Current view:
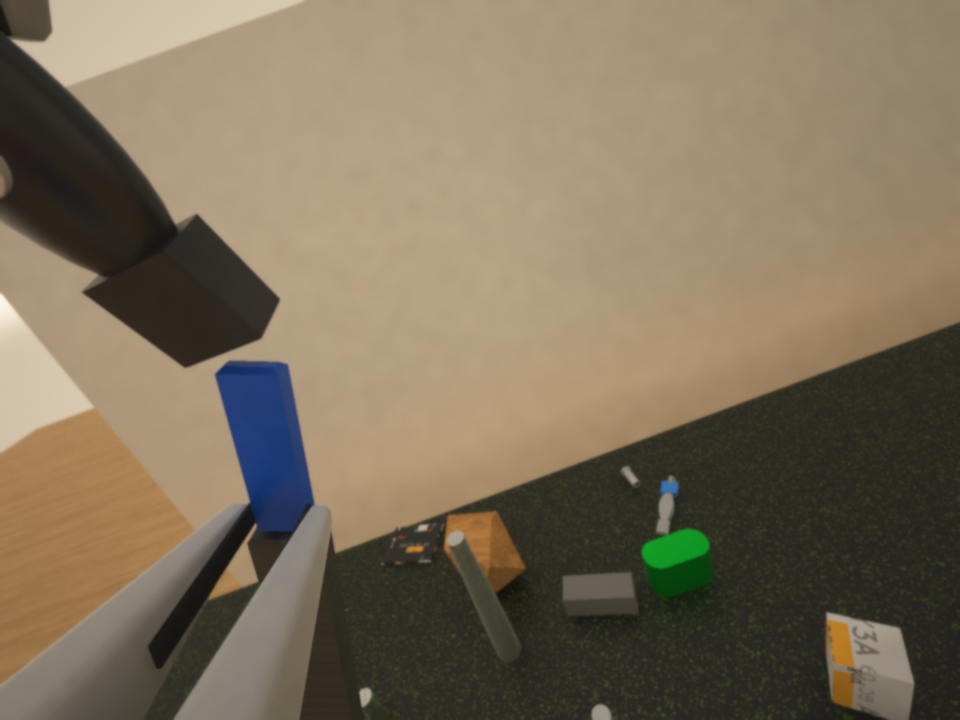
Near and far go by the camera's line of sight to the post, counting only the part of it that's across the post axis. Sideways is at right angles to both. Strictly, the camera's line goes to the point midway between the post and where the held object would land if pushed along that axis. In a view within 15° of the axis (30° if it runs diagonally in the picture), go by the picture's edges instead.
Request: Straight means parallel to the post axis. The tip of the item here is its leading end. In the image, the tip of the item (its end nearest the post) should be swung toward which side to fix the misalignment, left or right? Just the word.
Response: left
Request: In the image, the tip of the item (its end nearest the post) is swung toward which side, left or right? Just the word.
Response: right
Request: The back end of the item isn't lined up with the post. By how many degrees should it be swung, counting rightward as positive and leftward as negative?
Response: +32°
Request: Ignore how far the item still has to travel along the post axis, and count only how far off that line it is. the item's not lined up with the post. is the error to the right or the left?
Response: to the left
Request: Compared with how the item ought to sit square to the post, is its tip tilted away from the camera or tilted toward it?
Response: Away from the camera
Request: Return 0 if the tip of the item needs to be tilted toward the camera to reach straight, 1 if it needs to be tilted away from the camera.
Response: 0
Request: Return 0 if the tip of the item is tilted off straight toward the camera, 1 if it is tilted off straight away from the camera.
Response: 1
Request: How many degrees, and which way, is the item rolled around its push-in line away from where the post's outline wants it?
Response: 3° clockwise.
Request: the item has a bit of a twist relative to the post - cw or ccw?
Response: cw
